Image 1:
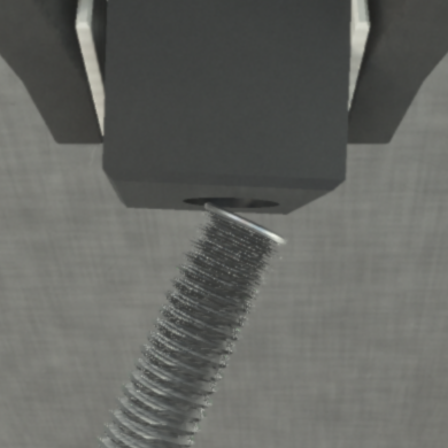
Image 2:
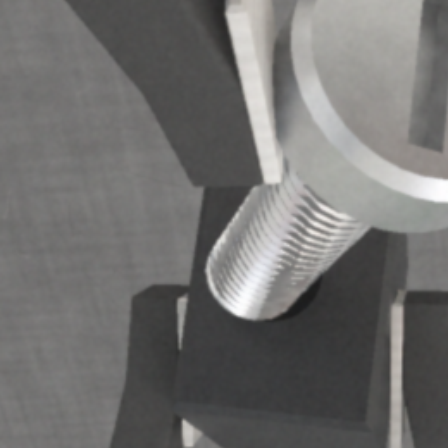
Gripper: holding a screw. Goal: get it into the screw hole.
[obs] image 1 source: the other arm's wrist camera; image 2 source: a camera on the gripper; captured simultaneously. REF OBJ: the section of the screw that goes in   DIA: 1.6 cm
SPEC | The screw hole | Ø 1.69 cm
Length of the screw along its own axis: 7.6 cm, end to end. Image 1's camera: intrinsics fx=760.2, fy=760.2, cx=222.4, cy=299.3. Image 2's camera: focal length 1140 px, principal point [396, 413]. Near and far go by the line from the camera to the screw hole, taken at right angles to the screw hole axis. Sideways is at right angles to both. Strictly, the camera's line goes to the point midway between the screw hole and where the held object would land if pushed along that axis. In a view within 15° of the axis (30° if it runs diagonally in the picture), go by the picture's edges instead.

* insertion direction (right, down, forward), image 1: [0.04, -1.00, -0.03]
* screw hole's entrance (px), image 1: [230, 203]
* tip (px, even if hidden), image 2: [252, 276]
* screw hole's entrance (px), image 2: [272, 273]
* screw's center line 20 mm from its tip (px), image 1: [198, 325]
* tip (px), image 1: [247, 220]
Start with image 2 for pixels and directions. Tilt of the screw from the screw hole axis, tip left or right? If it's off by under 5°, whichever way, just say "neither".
left
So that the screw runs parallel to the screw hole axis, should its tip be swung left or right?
right
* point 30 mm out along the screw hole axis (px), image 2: [245, 214]
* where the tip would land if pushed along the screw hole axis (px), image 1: [248, 202]
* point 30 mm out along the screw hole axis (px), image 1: [224, 376]
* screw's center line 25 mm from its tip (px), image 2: [295, 224]
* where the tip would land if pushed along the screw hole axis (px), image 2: [254, 280]
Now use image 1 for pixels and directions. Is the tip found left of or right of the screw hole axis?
right
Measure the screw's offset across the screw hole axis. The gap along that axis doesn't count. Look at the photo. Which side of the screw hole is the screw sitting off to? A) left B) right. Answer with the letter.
B
